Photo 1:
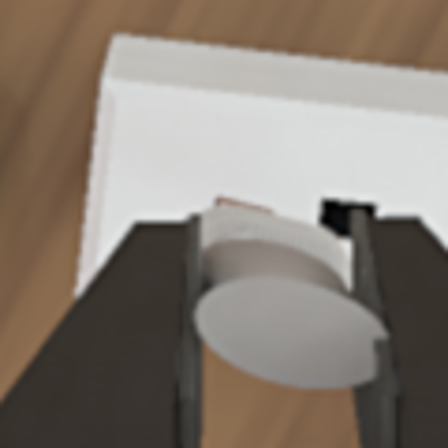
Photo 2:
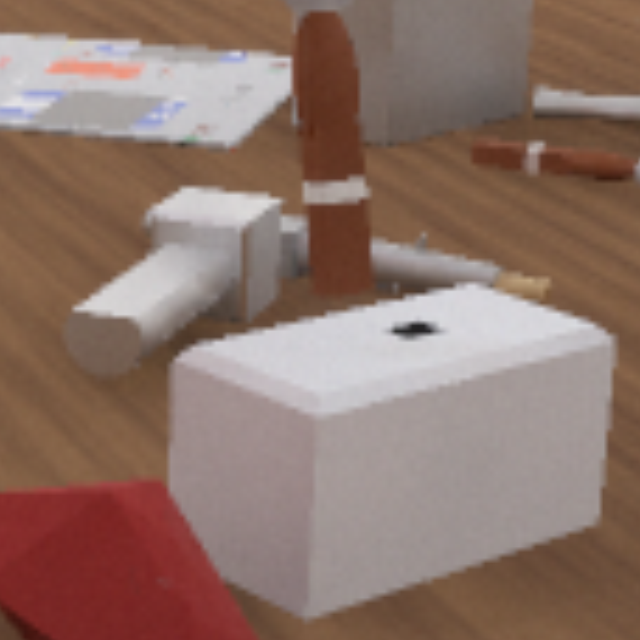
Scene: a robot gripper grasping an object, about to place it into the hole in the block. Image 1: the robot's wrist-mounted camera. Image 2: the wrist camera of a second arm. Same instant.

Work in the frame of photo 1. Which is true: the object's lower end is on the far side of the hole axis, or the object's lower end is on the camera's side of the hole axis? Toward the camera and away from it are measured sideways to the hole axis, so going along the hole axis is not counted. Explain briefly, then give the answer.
Photo 1: leading end at (239, 221), hole at (347, 220)
Photo 2: leading end at (343, 293), hole at (414, 329)
Let g be the gap along the axis, d the offset away from photo 1's camera, and s the offset to the right in photo 1
s ≈ -11.0 mm
In photo 1 it looks -2.5 mm out along the axis: 0.3 g + 0.95 d + 0.09 s = -2.5
In photo 2 it looks 3.6 mm out along the axis: 0.96 g - 0.14 d + 0.26 s = 3.6
Solving: g = 6.2 mm, d = -3.6 mm
Final answer: Camera's side
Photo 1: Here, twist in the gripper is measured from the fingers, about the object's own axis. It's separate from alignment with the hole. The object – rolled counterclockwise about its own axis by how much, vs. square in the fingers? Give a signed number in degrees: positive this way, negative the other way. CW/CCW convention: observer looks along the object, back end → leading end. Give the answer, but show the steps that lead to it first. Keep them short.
Across its leading end, its midline runs from (211, 214) to (266, 228)
Square in the fingers, that would run from (210, 221) to (267, 220)
So it's rolled about 15° clockwise
Final answer: -15
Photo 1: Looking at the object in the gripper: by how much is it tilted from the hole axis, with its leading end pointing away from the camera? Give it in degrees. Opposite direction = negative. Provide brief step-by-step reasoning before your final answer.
If it were straight, the object would be seen about 17° from end-on
It's seen about 6° from end-on
Its back end leans 17 - 6 = 11° towards the camera, so its leading end points away from the camera
Final answer: 11
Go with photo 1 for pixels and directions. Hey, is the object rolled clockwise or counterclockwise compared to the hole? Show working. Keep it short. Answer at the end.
Across its leading end, its midline runs from (211, 214) to (266, 228)
Matched to the hole, that would run from (210, 218) to (267, 224)
So it's rolled about 8° clockwise
Final answer: Clockwise
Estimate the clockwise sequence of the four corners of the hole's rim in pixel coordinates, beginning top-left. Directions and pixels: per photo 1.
(320, 196), (379, 203), (373, 243), (315, 236)
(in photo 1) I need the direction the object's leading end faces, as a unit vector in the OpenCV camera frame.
[-0.10, 0.04, 0.99]
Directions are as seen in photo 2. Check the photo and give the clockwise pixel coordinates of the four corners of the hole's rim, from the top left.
(382, 329), (420, 320), (446, 330), (409, 339)
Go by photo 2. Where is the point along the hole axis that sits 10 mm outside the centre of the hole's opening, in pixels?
(420, 247)
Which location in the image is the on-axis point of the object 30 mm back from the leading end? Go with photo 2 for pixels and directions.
(321, 27)
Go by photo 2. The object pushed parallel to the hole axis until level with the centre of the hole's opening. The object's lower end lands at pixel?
(340, 345)
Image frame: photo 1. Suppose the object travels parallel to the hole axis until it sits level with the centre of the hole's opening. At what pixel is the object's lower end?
(238, 203)
